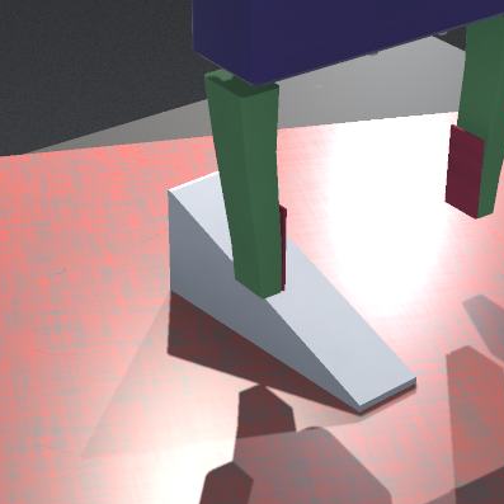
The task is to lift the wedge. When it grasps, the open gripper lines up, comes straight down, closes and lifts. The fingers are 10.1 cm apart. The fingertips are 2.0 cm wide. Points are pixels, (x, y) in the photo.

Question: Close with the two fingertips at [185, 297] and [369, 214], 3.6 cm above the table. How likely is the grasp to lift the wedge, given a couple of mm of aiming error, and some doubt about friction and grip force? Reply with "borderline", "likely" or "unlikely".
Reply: unlikely
